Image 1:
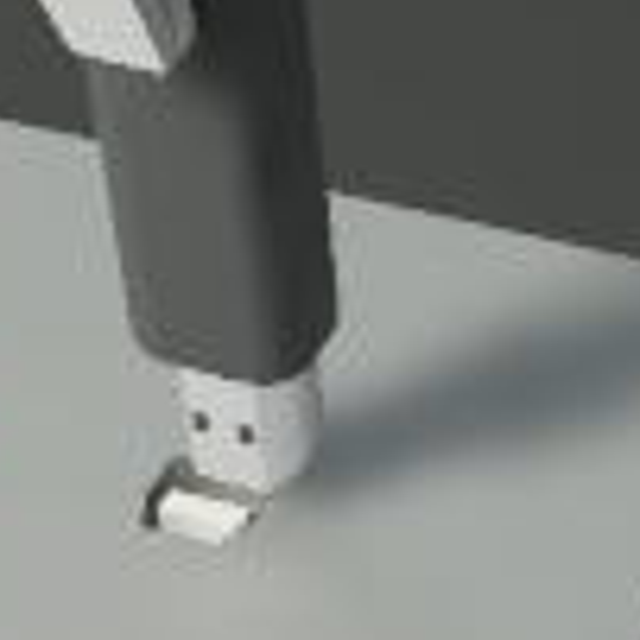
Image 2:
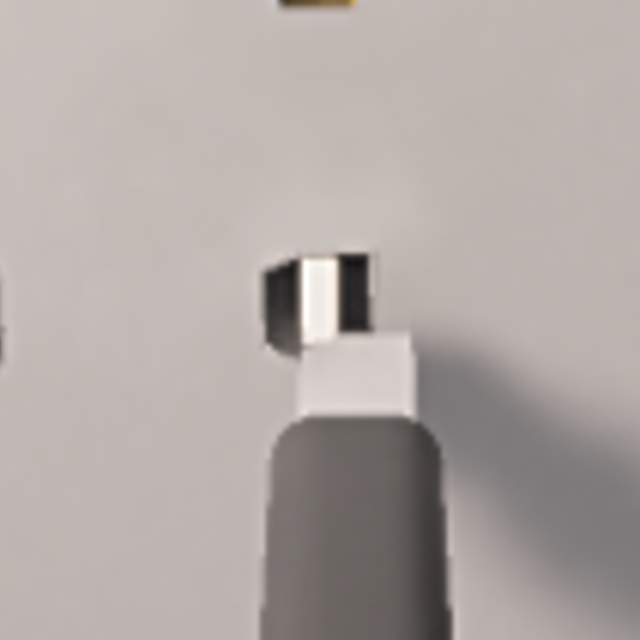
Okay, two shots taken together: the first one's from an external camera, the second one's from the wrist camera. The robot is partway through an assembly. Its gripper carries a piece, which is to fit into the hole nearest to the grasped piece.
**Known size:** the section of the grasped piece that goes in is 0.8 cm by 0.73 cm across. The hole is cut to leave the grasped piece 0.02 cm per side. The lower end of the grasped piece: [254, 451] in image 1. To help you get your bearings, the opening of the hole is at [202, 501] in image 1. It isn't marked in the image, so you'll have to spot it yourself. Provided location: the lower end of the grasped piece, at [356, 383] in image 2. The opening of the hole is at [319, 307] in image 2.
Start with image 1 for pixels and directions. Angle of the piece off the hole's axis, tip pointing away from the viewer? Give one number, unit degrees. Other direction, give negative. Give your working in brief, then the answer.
Tip at [254, 451]
30 mm back along its center line: [208, 122]
If it were straight, that would be at [204, 107]
The difference has a component of 14.9 px toward the viewer
At about 9.07 px/mm, that's 14.9 / 9.07 = 1.6 mm
Its rear end leans asin(1.6 / 30) = 3° that way, so its tip points away from the viewer
Answer: 3
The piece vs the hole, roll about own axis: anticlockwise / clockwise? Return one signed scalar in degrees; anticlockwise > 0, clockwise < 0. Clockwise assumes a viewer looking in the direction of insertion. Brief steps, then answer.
Across its tip, its midline runs from [203, 437] to [305, 465]
Matched to the hole, that would run from [203, 437] to [305, 465]
So it's rolled about 0°
Answer: 0
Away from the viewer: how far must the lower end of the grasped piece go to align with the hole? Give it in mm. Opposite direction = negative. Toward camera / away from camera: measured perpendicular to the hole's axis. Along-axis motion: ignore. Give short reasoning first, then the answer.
Image 1: tip at [254, 451], hole at [202, 501]
Image 2: tip at [356, 383], hole at [319, 307]
Let g be the gap along the axis, d the offset away from image 1's camera, and s the offset to the right in image 1
s ≈ 4.2 mm
In image 1 it looks 3.0 mm out along the axis: 0.74 g + 0.67 d - 0.01 s = 3.0
In image 2 it looks 5.1 mm out along the axis: 0.52 g - 0.42 d + 0.75 s = 5.1
Solving: g = 3.9 mm, d = 0.2 mm
Answer: -0.2
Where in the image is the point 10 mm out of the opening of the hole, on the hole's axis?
[185, 396]
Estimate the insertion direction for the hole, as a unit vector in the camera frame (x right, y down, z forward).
[0.03, 0.71, 0.70]
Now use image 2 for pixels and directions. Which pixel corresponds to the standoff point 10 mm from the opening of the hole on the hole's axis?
[324, 391]
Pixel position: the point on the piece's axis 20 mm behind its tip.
[356, 588]
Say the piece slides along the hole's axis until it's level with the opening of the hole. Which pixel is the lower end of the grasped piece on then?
[353, 351]
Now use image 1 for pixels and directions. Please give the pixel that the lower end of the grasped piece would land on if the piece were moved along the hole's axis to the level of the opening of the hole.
[260, 491]
